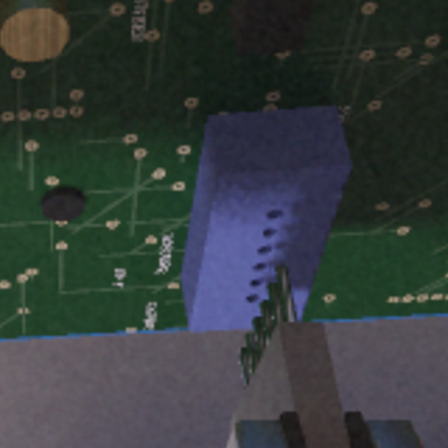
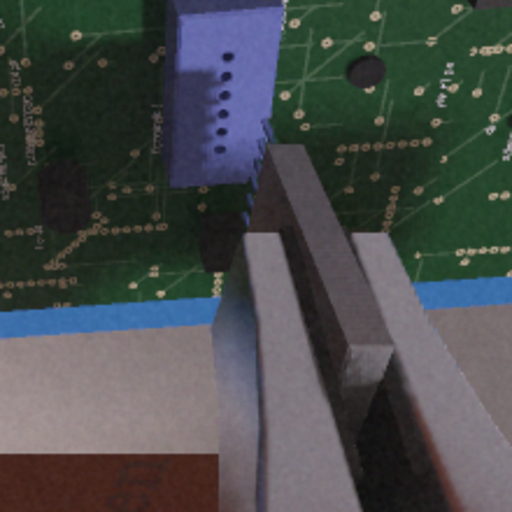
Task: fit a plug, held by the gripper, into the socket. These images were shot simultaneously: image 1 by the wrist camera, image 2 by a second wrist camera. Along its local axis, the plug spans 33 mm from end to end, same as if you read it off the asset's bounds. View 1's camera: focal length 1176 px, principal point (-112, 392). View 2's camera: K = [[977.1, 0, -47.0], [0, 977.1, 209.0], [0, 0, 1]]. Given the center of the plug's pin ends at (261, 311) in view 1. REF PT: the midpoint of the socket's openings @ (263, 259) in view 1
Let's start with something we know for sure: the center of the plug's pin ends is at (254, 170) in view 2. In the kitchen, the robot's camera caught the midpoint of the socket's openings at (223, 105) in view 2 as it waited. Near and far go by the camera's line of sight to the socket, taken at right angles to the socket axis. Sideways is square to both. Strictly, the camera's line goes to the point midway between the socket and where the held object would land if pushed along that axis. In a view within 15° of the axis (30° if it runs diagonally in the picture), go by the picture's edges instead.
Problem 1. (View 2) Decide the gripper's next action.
Roll the plug 5° anticlockwise, as seen from its rear end. Move the plug 0.8 mm to the left and 3.6 mm nearer to the camera. Then slide it straight in.

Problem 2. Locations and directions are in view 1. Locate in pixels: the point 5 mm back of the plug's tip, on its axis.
(270, 359)

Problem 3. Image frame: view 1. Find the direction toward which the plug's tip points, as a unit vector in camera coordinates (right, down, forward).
[0.00, -0.86, 0.50]

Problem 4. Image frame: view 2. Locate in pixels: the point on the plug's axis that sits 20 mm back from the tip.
(304, 300)

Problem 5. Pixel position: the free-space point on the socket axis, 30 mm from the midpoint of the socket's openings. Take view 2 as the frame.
(291, 297)

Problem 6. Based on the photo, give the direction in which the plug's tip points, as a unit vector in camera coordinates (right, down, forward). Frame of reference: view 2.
[0.01, -0.63, 0.77]

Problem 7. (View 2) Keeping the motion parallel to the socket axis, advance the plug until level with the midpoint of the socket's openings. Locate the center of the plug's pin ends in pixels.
(238, 126)

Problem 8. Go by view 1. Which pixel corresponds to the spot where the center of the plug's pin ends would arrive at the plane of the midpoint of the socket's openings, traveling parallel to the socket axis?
(247, 239)
